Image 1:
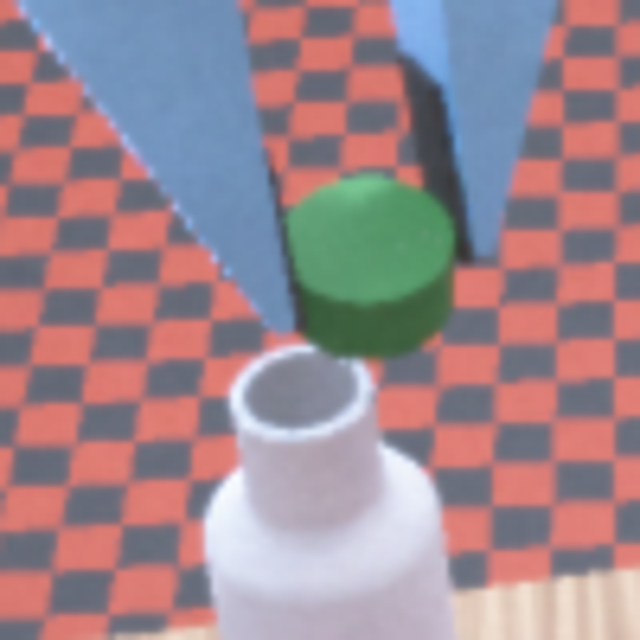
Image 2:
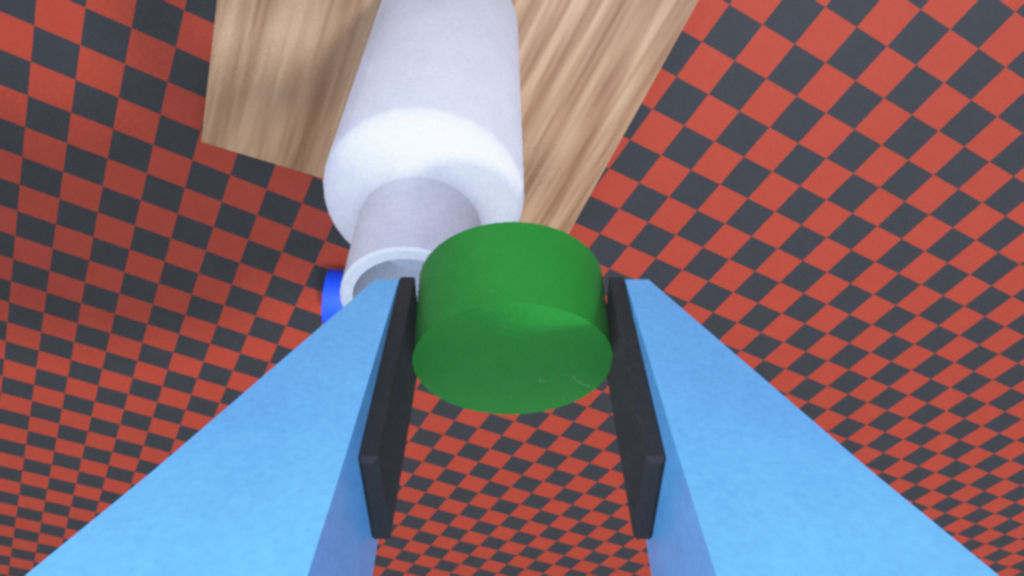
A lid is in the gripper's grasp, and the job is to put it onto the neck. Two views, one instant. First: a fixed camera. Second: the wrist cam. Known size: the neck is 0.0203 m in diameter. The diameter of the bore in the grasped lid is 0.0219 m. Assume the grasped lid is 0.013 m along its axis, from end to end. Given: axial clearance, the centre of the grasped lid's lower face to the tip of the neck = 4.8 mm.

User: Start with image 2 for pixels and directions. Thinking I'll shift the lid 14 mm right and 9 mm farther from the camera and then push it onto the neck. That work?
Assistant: Not yet. That move goes the wrong way. Tilt the lid's rear end 8 degrees closer to the camera, pivoting on its leading end. Shift the lid 14 mm left and 9 mm farther from the camera. Then push it straight on.
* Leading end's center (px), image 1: (369, 299)
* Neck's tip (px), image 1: (301, 390)
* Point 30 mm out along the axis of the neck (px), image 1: (276, 229)
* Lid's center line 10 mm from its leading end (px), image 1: (367, 252)
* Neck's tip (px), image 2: (409, 302)
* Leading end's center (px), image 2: (510, 284)
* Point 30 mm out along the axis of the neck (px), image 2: (384, 480)
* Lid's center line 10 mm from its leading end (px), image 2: (512, 345)
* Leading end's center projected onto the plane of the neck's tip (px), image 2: (510, 261)
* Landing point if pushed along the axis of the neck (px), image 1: (373, 323)
